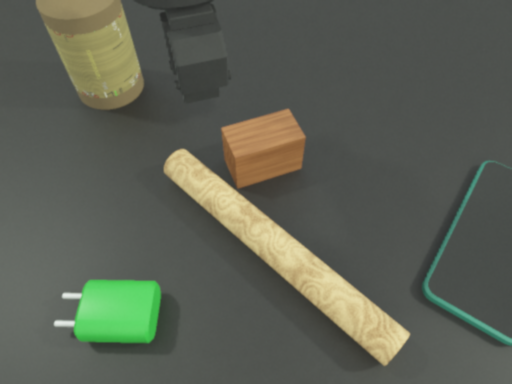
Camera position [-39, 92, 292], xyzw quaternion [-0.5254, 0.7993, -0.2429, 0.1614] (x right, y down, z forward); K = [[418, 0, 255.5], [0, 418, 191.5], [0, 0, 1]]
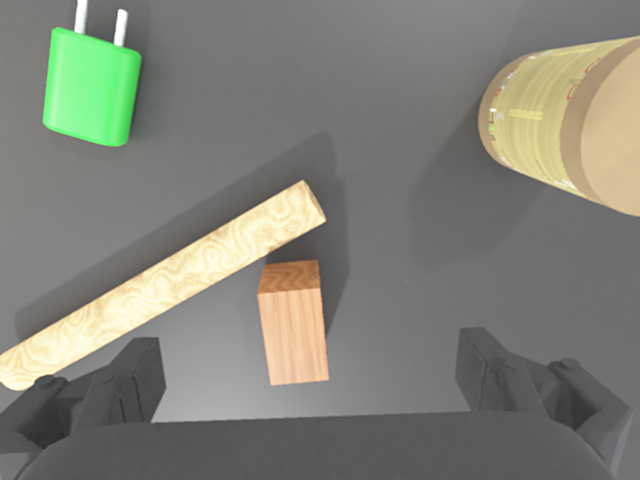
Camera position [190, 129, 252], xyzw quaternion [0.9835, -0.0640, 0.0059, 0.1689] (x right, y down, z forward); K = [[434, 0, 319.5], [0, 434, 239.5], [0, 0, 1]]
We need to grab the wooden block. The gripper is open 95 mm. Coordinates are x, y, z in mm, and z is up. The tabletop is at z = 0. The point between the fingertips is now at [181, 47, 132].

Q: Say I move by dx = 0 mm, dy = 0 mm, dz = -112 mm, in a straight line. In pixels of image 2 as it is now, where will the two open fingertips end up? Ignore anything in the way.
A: [224, 244] and [391, 240]

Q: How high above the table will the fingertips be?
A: 21 mm

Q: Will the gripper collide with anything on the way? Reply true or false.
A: true

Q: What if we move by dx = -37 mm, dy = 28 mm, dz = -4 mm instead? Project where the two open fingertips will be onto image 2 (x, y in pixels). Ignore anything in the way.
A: [25, 292] and [333, 284]

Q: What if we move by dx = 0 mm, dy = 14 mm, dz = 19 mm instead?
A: [128, 361] and [478, 350]

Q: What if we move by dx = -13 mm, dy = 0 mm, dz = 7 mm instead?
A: [113, 382] and [423, 372]

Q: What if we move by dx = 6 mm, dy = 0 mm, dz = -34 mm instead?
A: [203, 309] and [443, 303]

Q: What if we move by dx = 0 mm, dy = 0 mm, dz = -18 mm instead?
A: [179, 332] and [441, 324]
